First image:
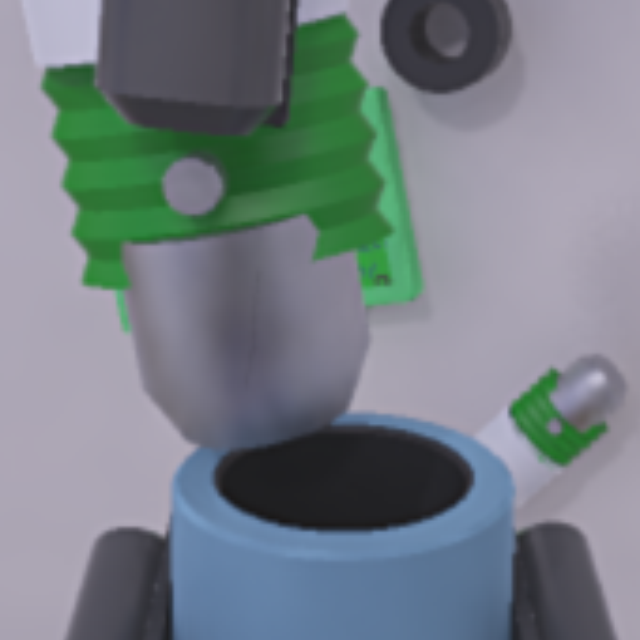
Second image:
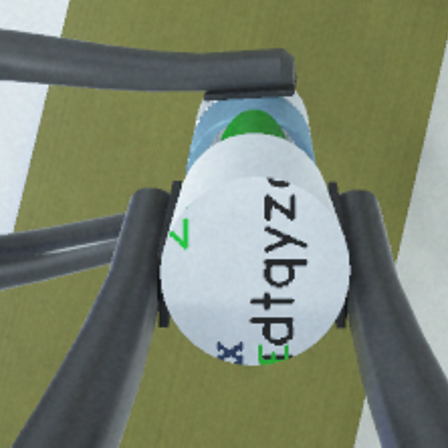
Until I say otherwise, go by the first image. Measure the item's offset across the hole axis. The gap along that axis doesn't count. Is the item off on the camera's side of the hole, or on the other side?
the other side
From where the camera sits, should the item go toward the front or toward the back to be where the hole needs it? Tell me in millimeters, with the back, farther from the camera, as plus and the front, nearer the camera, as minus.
-1 mm
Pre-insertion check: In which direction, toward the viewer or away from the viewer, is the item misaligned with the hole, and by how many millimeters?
Away from the viewer, 1 mm
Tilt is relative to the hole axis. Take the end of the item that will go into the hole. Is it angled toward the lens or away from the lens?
Toward the lens
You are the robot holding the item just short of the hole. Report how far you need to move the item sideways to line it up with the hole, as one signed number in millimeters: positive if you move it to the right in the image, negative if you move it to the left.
+5 mm
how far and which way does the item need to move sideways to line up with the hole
5 mm right
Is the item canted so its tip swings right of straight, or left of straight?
Right
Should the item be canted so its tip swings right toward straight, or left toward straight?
Left
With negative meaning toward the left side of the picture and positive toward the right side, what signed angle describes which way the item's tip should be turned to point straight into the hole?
-11°
